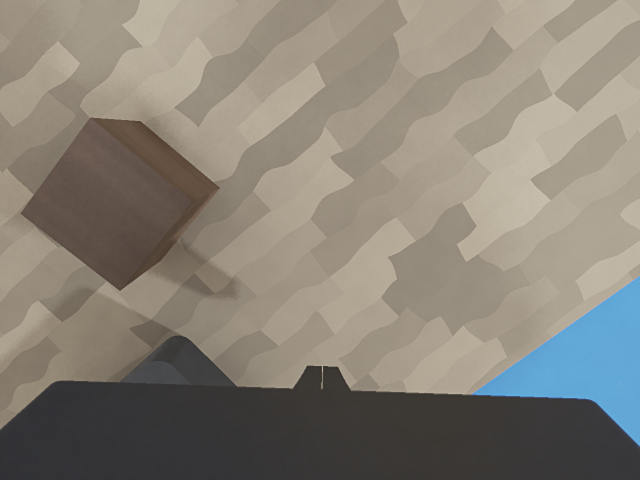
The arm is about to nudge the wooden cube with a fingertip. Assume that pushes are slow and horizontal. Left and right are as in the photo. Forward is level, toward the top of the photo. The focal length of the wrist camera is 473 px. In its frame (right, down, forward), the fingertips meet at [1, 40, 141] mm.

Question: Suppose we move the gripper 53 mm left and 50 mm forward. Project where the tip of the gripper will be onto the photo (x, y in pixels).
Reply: [132, 208]

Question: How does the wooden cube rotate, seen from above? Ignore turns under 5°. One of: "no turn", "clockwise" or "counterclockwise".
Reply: no turn

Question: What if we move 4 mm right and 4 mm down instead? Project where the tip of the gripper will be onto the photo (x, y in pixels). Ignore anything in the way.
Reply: [335, 368]

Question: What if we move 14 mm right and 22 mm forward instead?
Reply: [372, 303]

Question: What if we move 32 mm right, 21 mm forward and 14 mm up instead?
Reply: [444, 326]
